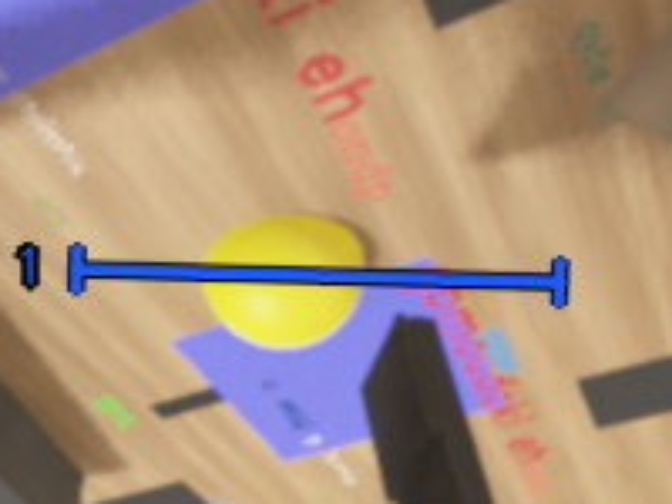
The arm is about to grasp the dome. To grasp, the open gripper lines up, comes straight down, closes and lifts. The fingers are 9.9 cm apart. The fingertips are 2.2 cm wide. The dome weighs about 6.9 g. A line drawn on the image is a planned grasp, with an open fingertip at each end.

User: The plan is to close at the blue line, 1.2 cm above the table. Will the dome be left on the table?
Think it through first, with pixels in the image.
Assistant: Open fingertips: [76, 269] and [559, 282]
Way in: clear.
The fingers overlap it by 0.6 cm from their tips.
They meet a corner or a slope.
That's too steep for friction to hold.
Answer: Yes.
